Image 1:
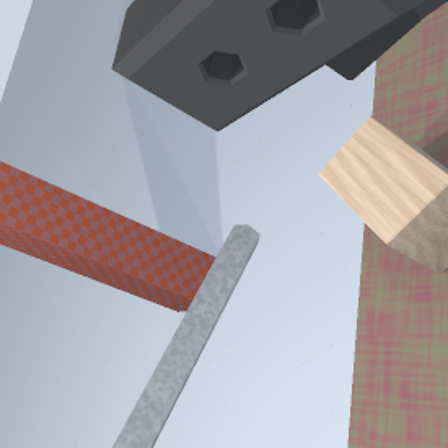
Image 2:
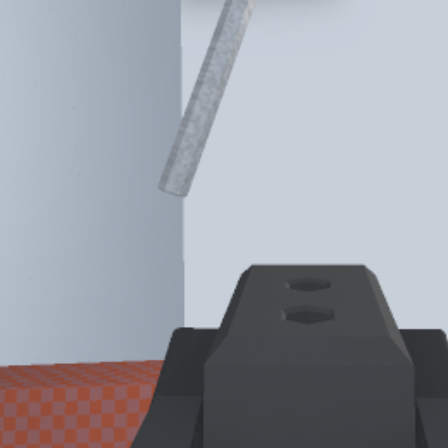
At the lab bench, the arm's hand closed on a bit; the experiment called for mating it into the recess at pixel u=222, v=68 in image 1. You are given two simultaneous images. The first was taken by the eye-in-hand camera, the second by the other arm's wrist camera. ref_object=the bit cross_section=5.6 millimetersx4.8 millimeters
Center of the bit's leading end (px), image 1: [246, 232]
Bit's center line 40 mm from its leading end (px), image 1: [142, 429]
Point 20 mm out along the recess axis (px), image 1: [206, 183]
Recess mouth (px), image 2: [307, 284]
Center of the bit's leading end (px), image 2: [171, 193]
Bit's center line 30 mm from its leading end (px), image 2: [227, 38]
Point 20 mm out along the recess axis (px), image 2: [307, 145]
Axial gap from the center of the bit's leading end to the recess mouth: 10.6 mm
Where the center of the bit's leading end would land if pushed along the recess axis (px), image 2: [170, 254]
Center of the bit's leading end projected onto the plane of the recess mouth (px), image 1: [251, 183]

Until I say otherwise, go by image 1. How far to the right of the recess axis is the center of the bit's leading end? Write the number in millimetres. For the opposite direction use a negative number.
+6.7

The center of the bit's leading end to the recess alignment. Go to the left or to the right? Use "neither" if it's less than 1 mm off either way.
Left

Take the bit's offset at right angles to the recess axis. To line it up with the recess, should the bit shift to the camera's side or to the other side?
the camera's side

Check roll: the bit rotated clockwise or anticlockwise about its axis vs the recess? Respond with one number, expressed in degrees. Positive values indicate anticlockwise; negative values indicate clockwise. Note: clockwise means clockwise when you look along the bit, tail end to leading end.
-21.3

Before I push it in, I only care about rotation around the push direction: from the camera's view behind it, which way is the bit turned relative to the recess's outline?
Clockwise

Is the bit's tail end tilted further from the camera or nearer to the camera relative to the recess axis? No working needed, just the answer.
Nearer

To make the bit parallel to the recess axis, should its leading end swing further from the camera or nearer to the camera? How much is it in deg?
Nearer, 7.3°

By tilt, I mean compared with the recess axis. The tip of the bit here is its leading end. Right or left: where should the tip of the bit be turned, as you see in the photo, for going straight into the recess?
left

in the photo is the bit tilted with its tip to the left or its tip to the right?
right

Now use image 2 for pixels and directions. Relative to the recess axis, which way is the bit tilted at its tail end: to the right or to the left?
Right
